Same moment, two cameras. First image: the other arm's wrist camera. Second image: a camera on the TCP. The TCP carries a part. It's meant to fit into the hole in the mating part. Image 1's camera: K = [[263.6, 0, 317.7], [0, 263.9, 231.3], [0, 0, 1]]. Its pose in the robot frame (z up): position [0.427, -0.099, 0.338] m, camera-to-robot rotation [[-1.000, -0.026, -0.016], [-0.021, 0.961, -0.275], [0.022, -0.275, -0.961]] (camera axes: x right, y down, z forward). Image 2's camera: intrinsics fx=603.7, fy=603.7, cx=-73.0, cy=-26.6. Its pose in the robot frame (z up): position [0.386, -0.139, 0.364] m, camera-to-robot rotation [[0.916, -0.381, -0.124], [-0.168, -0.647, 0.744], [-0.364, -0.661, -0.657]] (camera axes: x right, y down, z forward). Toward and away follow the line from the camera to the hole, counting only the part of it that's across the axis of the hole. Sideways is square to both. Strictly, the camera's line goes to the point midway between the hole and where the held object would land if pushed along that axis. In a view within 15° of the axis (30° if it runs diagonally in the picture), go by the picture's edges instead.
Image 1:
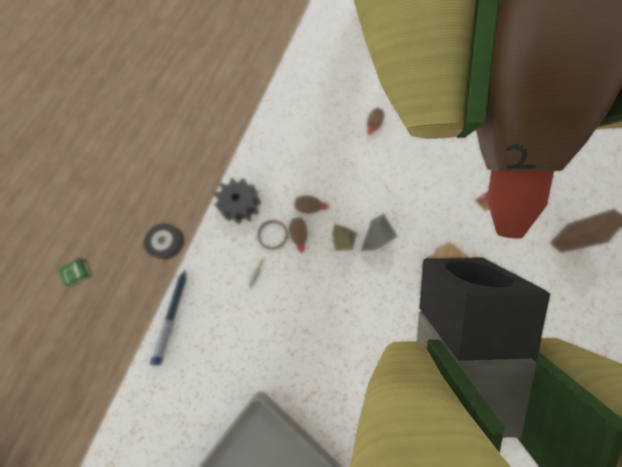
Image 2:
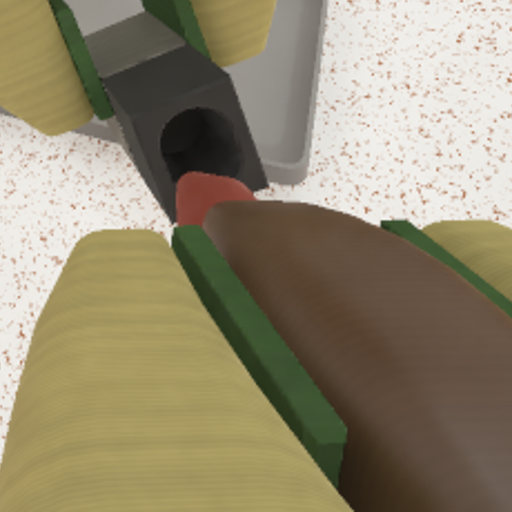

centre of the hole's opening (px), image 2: (201,153)
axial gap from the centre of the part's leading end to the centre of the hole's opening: 7 mm
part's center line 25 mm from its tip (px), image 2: (354,409)
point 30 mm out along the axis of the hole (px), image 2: (400,378)
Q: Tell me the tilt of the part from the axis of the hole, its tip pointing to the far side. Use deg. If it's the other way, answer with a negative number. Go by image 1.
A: 0
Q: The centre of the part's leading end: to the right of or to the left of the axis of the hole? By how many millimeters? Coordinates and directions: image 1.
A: right, 4 mm
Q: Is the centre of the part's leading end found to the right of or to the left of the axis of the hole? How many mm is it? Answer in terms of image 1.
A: right, 4 mm
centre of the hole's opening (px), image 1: (476,271)
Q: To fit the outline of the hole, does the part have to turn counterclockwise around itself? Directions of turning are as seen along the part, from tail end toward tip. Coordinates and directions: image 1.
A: yes
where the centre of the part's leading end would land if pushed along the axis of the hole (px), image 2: (167,159)
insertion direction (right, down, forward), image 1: [0.02, 0.97, 0.23]
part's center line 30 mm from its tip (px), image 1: (545,21)
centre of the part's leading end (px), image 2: (192,192)
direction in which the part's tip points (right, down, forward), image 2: [0.00, -0.22, 0.98]
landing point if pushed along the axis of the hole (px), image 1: (502,273)
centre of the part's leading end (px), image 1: (508,235)
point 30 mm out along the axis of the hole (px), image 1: (502,78)
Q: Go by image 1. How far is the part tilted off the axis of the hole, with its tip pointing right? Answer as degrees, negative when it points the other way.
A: -1
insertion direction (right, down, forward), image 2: [-0.01, -0.22, 0.98]
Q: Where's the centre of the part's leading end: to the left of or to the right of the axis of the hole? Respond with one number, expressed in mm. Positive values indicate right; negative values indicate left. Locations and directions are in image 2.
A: -4
